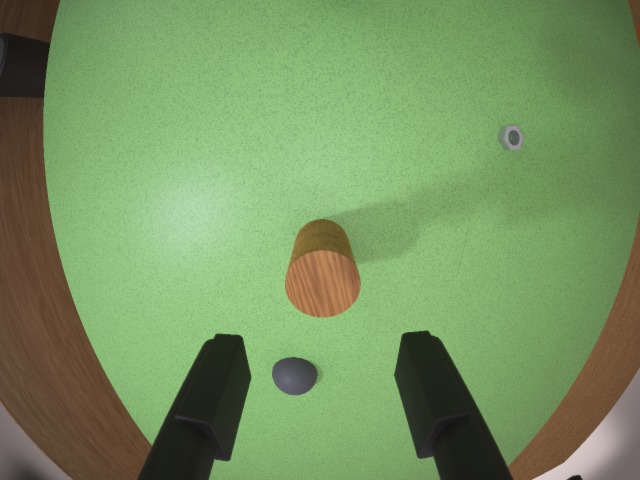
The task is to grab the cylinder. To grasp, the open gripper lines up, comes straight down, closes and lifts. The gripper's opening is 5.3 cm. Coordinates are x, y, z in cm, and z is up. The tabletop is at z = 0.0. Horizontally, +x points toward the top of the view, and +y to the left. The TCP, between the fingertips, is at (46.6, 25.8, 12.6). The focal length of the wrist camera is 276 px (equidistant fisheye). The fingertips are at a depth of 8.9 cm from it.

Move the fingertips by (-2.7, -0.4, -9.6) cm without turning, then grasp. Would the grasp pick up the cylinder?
No
